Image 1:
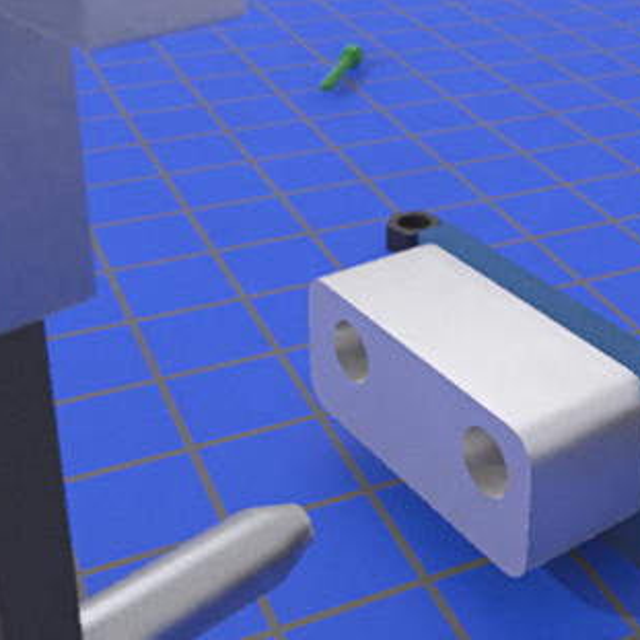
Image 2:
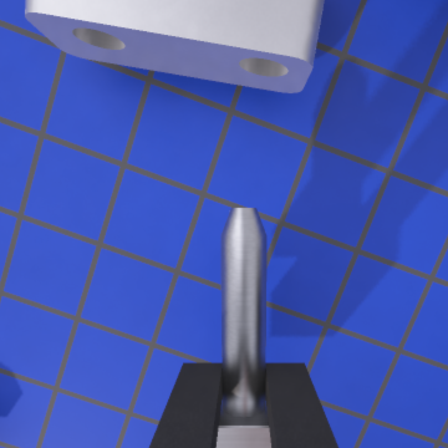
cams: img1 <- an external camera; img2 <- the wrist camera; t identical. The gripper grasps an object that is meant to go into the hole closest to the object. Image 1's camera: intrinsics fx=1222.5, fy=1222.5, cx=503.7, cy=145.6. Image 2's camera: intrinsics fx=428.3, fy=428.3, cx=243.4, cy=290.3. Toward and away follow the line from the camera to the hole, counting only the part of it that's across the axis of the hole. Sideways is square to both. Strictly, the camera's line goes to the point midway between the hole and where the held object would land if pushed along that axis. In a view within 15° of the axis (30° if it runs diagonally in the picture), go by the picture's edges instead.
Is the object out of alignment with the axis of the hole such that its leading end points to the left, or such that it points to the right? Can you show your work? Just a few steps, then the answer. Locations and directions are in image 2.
Leading end at (243, 207)
50 mm back along its center line: (243, 368)
If it were straight, that would be at (219, 366)
The difference has a component of 24.8 px to the right
At about 3.15 px/mm, that's 24.8 / 3.15 = 7.9 mm
Its rear end leans asin(7.9 / 50) = 9° that way, so its leading end points to the left
Final answer: left

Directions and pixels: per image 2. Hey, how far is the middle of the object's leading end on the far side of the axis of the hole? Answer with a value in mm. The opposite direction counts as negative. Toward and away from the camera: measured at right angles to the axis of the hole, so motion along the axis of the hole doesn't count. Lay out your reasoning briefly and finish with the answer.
Image 2: leading end at (243, 207), hole at (263, 67)
Image 1: leading end at (299, 523), hole at (484, 462)
Let g be the gap along the axis, d the offset away from image 2's camera, and s the offset to the right in image 2
s ≈ 0.7 mm
In image 2 it looks 37.2 mm out along the axis: 0.95 g + 0.3 d = 37.2
In image 1 it looks -3.6 mm across the axis (down is positive): 0.71 d + 0.7 s = -3.6
Solving: g = 41.0 mm, d = -5.8 mm
Final answer: -5.8
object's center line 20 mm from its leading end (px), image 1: (201, 583)
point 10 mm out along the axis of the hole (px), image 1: (442, 481)
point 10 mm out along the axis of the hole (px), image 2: (257, 103)
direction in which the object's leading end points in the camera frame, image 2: [0.00, -0.98, -0.18]
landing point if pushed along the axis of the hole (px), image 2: (266, 61)
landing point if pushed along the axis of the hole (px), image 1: (487, 439)
